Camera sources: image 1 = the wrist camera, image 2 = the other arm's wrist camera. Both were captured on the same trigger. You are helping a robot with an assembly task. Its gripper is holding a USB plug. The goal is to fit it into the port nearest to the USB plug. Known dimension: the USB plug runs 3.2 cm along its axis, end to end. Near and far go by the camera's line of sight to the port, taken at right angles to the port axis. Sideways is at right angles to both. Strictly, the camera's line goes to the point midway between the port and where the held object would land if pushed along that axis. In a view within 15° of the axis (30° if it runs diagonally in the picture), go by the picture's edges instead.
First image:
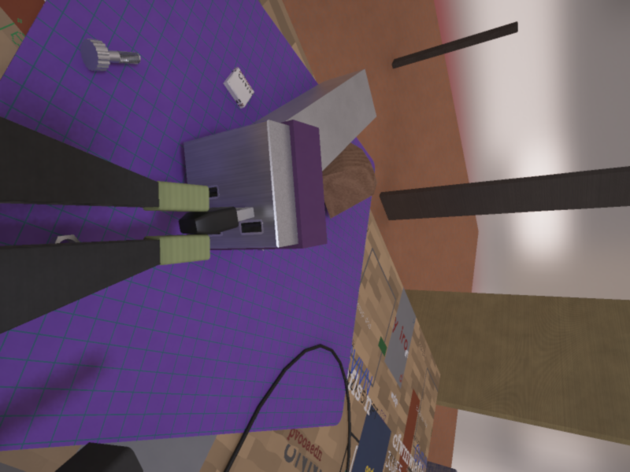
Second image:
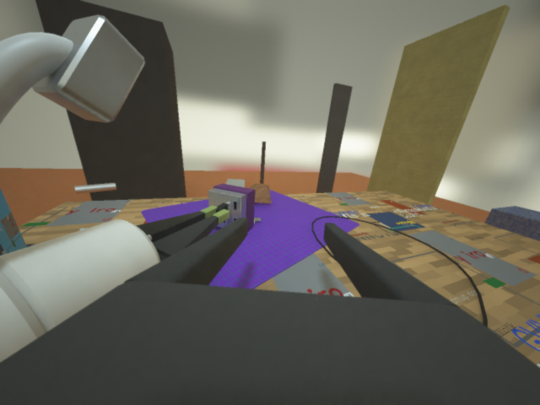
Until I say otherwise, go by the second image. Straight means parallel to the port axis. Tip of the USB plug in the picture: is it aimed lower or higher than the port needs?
higher
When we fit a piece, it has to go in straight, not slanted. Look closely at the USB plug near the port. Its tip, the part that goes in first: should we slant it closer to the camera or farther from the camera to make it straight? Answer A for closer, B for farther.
A
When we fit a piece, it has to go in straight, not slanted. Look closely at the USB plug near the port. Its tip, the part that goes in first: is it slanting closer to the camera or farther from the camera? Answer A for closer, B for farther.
B
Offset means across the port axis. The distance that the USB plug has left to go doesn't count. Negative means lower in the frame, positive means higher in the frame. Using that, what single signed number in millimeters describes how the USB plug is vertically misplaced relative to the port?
+4 mm
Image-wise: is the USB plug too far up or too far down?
Too far up
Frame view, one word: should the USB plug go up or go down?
down
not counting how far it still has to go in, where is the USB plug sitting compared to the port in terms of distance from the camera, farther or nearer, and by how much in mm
farther, 6 mm
